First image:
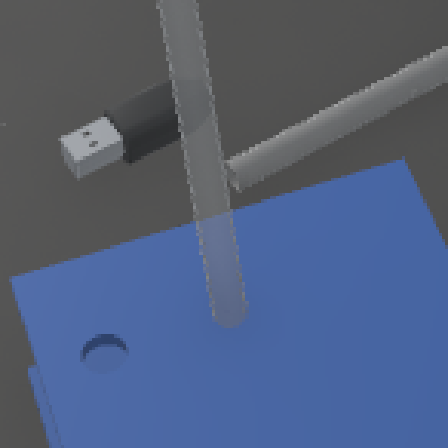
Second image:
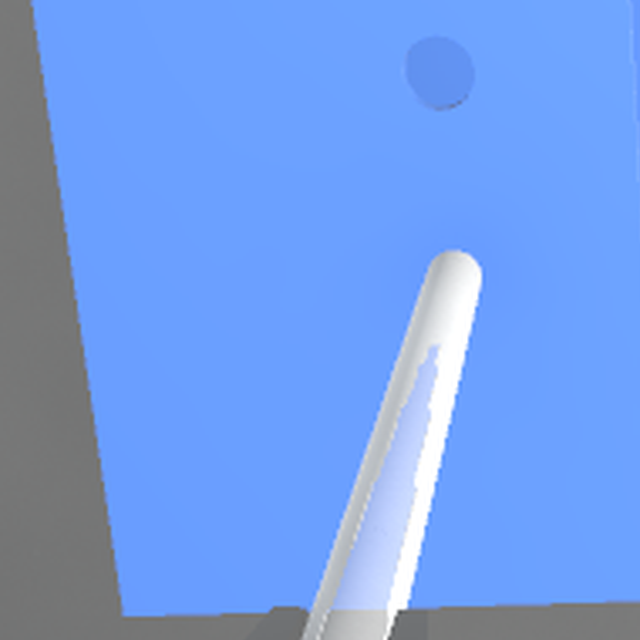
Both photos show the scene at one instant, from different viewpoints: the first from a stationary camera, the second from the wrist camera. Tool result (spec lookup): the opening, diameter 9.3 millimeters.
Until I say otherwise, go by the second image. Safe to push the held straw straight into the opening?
No. Tilt the held straw's tail end 4 degrees left, pivoting on its tip. Move the held straw 1.3 mm left and 26.2 mm up in the image. Then push it straight in.
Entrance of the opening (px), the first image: (104,354)
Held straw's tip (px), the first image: (230,313)
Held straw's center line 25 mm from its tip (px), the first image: (215,227)
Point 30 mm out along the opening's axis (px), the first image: (89,257)
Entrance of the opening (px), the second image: (438,73)
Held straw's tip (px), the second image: (454,277)
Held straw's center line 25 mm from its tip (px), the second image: (441,322)
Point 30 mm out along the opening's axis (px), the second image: (401,115)
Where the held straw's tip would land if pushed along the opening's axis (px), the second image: (454,276)
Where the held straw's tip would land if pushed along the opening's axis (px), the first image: (230,315)
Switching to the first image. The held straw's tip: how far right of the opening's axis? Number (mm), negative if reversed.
25.9
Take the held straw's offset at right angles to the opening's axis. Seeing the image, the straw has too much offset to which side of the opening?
The right
